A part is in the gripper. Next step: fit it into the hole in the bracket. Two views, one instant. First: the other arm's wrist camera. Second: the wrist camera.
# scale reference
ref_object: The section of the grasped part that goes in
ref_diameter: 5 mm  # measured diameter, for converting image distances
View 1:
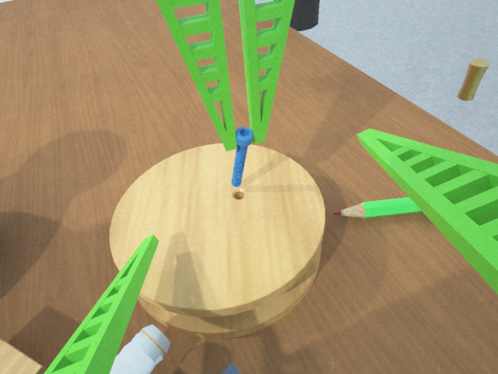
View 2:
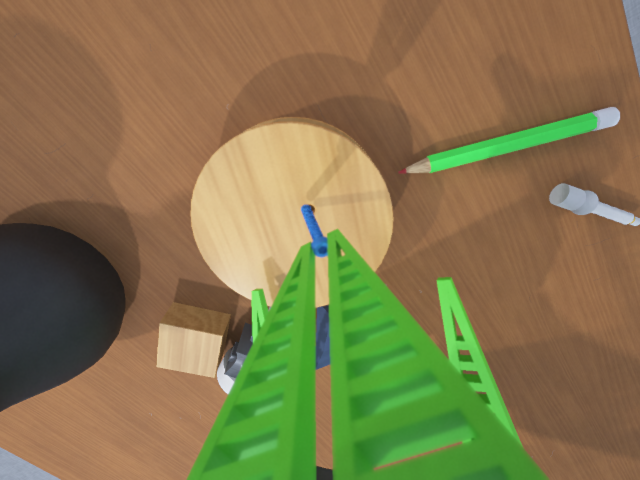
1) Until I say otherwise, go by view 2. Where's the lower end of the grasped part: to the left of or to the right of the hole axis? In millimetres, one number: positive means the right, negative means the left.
-2

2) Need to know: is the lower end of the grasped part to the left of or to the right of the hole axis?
left

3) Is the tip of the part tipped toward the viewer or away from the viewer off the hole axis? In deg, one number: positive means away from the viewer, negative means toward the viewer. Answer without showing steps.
-6

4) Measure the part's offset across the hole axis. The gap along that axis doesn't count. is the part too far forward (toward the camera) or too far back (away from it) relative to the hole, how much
too far forward, 3 mm

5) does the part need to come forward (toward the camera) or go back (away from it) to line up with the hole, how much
back, 3 mm

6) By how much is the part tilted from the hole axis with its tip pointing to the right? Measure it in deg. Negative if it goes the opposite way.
-14

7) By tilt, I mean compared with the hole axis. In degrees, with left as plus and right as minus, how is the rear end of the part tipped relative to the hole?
-14°
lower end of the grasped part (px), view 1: (236, 183)
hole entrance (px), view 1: (239, 194)
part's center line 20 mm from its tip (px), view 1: (240, 157)
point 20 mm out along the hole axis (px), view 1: (235, 164)
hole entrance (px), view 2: (309, 210)
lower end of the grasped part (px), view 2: (305, 208)
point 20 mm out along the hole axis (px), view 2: (308, 226)
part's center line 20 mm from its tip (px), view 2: (314, 229)
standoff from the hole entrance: 5 mm
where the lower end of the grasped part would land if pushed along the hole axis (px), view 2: (306, 205)
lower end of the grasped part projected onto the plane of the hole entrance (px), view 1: (237, 190)
